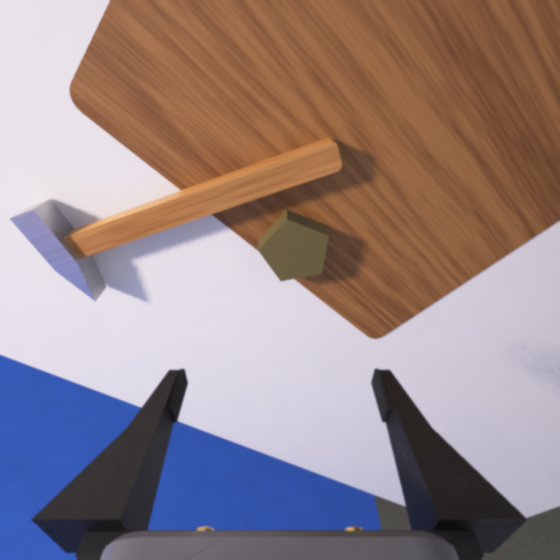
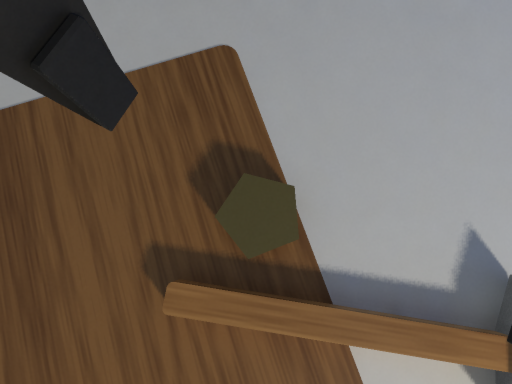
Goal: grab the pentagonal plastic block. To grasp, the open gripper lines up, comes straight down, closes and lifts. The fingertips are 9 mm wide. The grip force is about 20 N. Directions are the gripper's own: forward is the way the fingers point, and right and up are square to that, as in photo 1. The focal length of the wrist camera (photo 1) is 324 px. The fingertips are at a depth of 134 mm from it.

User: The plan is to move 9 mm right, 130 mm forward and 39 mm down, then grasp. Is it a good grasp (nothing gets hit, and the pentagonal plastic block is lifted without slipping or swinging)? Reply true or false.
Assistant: false

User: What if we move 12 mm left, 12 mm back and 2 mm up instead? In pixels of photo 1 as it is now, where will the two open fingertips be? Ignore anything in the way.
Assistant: (146, 397) and (348, 397)

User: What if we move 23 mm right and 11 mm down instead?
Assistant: (242, 391) and (420, 391)

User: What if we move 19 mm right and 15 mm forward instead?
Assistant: (237, 348) and (406, 348)

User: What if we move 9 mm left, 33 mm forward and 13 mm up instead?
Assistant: (178, 302) and (340, 302)
